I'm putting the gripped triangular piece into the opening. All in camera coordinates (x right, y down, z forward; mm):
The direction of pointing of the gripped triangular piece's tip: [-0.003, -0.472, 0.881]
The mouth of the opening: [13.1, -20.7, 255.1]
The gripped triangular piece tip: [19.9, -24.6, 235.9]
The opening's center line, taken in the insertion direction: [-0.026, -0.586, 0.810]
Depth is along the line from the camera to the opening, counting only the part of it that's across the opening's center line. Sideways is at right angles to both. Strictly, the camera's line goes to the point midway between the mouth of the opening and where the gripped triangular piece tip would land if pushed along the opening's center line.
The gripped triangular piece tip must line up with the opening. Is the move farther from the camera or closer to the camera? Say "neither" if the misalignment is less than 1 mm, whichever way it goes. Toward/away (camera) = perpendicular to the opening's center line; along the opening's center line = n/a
Farther

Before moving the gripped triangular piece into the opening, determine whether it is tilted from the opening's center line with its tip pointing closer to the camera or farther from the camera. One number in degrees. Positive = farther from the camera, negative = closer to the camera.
7.8

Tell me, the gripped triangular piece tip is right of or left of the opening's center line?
Right
